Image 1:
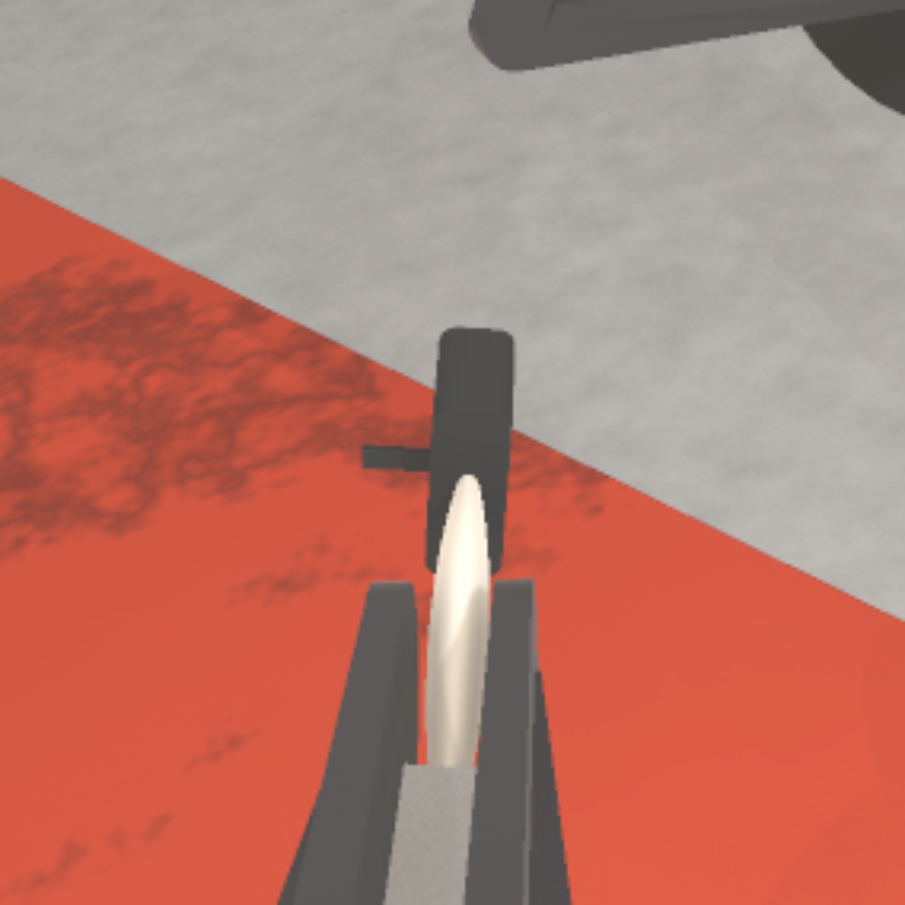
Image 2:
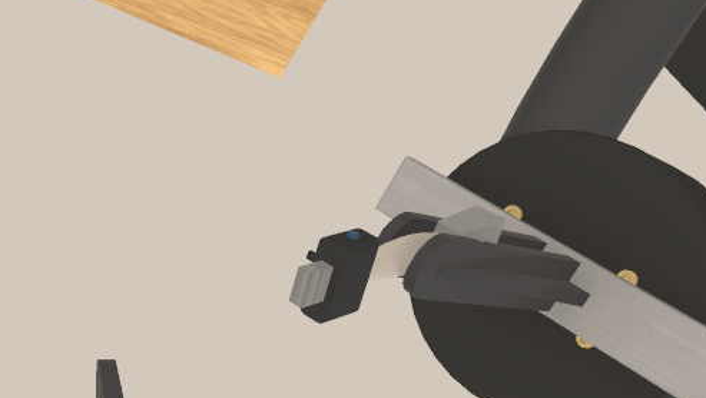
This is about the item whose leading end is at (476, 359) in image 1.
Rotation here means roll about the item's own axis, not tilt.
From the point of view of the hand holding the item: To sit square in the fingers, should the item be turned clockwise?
no
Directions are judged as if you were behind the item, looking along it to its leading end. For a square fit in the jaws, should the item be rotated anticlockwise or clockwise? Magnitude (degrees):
6° anticlockwise
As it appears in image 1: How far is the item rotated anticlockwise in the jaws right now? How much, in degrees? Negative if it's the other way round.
-6
